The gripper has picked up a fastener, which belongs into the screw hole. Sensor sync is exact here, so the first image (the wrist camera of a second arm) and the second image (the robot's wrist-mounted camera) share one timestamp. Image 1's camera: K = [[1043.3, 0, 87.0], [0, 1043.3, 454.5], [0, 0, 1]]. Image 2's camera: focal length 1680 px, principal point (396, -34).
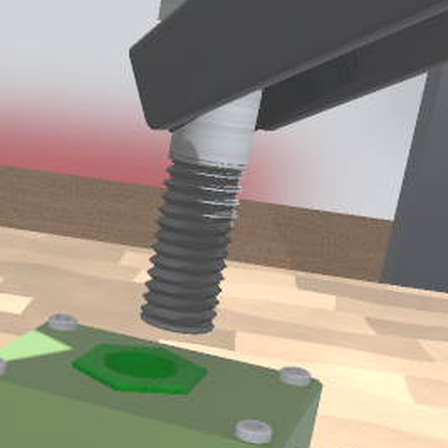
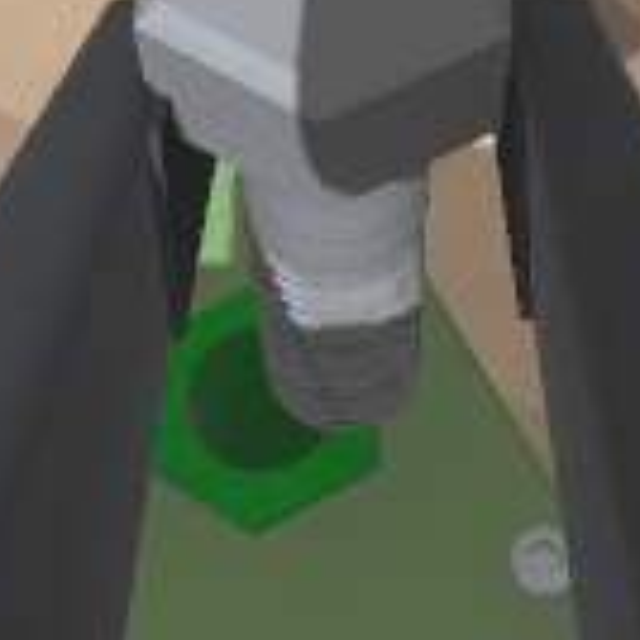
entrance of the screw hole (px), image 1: (141, 364)
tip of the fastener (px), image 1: (176, 323)
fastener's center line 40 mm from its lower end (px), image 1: (214, 124)
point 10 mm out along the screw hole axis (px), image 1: (147, 317)
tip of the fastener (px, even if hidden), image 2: (341, 360)
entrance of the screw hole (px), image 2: (262, 396)
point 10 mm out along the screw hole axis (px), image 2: (252, 356)
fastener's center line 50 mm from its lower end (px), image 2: (332, 90)
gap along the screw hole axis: 7.7 mm
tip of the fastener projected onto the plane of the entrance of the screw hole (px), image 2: (347, 391)
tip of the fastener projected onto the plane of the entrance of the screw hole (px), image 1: (170, 358)
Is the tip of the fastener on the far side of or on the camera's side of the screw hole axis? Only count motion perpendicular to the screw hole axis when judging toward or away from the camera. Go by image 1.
far side
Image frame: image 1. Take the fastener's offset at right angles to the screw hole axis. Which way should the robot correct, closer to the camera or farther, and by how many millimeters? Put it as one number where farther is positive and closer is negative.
-6.5 mm
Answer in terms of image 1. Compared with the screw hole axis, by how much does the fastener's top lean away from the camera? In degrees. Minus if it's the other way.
2
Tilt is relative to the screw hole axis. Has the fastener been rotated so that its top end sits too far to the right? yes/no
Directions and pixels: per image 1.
yes
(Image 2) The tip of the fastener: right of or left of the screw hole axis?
right
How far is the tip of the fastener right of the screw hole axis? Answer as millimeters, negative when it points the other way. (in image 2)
8.6
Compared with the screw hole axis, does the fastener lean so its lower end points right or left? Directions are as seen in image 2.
left
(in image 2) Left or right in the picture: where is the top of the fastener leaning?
Right
